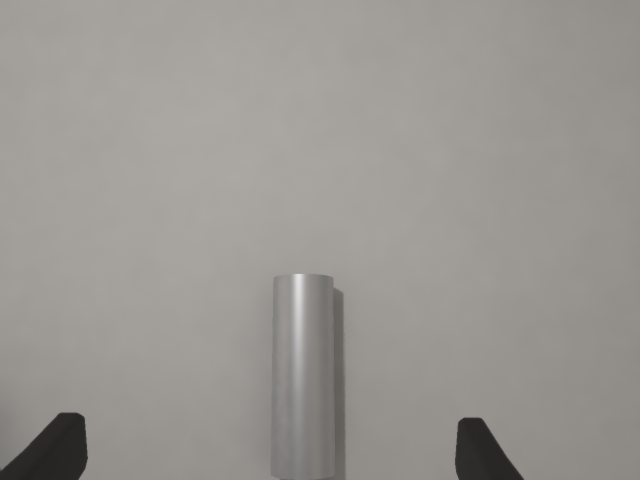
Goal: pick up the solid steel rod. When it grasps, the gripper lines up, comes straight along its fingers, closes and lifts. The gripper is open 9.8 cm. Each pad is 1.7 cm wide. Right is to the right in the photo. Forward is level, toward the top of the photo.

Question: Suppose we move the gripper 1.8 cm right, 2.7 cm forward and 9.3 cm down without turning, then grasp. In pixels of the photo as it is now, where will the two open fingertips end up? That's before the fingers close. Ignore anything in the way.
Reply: [214, 346] and [441, 349]

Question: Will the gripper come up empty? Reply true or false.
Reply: false

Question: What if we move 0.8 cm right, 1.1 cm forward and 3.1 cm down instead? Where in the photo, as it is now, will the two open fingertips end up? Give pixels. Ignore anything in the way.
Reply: [152, 390] and [456, 394]
